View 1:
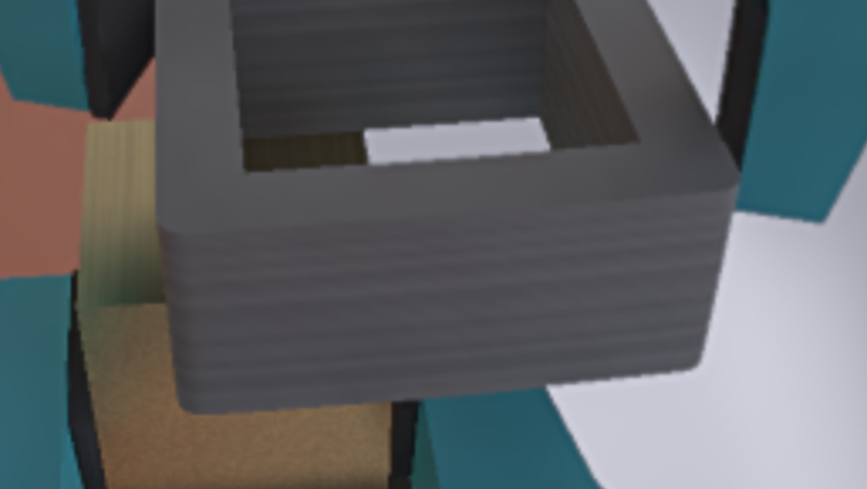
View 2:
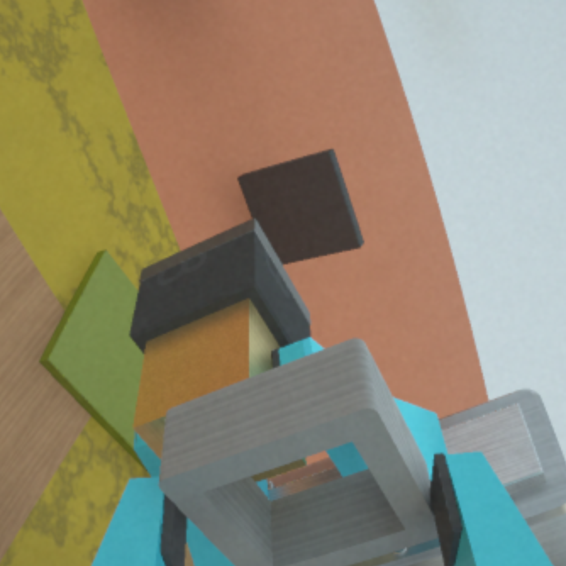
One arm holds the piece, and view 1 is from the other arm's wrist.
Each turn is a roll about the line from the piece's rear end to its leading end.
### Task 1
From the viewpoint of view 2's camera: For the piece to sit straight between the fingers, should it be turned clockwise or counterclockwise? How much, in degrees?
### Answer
21° clockwise

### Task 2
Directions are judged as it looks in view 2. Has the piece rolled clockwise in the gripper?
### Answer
No

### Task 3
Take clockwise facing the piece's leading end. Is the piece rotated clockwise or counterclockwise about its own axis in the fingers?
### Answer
Clockwise
